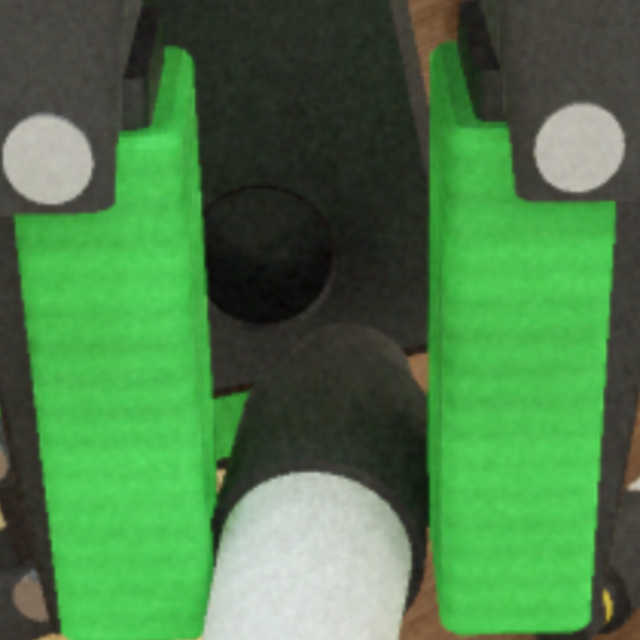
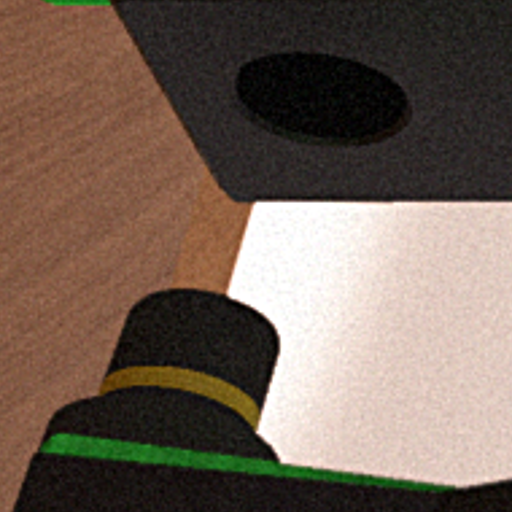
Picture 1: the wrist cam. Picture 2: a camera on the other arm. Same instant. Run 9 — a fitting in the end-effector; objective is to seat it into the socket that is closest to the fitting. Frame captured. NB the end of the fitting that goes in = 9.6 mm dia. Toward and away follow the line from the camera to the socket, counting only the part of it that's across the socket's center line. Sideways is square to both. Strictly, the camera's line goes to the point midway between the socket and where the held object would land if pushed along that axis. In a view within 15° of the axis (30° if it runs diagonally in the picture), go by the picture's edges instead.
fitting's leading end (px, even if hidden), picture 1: (348, 381)
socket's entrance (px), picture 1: (261, 259)
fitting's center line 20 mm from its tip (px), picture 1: (323, 515)
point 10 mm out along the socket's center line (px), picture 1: (259, 301)
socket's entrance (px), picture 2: (320, 101)
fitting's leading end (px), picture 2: (207, 327)
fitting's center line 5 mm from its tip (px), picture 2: (183, 397)
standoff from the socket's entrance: 13.6 mm
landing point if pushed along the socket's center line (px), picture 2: (248, 143)
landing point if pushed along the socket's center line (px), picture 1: (345, 318)
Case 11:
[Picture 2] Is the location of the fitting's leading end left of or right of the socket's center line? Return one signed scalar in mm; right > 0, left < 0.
-4.0
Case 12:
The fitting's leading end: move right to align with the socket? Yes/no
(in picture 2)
yes
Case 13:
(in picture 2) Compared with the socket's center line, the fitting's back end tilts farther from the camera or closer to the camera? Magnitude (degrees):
5° closer
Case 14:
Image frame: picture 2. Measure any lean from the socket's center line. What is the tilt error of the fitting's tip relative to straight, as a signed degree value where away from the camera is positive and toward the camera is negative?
+5°
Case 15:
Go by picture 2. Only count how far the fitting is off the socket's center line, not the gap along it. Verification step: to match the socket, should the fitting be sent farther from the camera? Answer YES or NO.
NO
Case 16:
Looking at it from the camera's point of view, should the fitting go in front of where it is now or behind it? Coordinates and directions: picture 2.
front
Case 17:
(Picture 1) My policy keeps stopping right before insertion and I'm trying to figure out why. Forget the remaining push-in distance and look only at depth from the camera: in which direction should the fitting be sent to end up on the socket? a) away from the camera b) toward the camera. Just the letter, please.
b
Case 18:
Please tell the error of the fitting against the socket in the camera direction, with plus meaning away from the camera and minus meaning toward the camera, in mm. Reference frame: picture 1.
+4.7 mm
